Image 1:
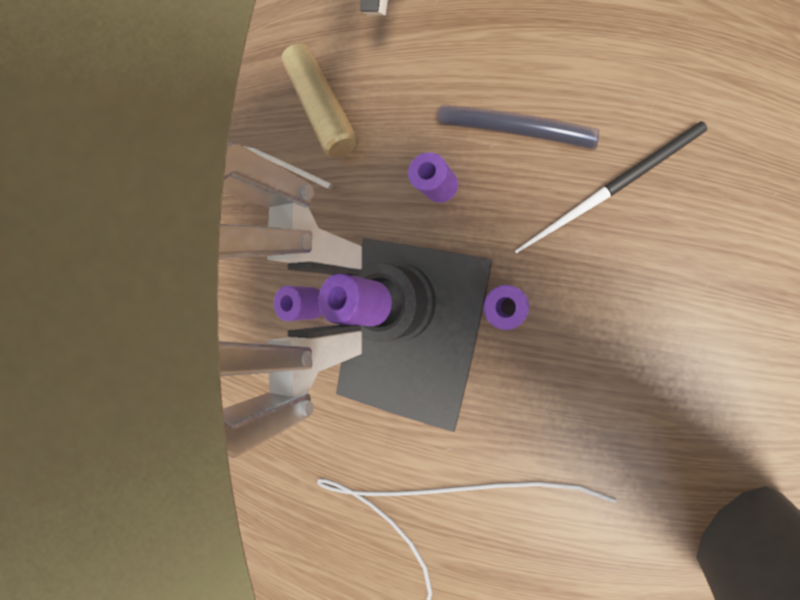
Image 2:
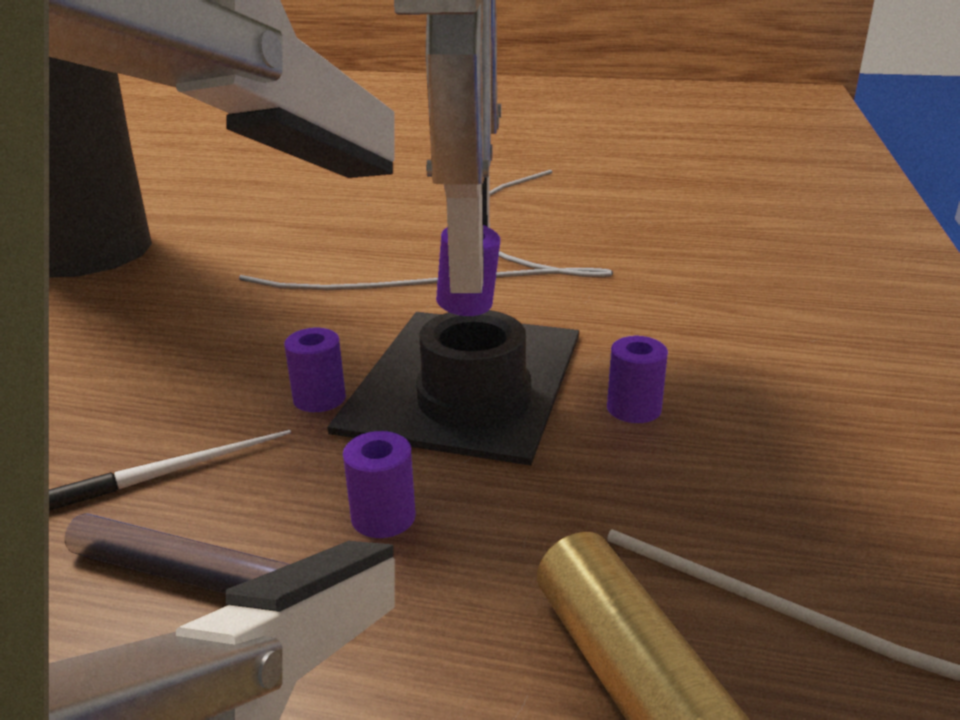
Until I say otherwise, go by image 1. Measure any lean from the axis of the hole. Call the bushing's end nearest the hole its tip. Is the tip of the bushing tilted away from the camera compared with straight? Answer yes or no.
no

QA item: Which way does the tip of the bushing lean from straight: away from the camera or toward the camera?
The tip leans 7° toward the camera.

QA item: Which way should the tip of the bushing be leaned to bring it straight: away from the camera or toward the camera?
The tip should be leaned 7° away from the camera.

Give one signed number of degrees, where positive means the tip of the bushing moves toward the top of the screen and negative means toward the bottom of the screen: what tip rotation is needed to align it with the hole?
5

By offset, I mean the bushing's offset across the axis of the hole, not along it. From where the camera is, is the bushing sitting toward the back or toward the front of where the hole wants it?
front

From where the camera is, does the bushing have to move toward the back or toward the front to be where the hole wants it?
back
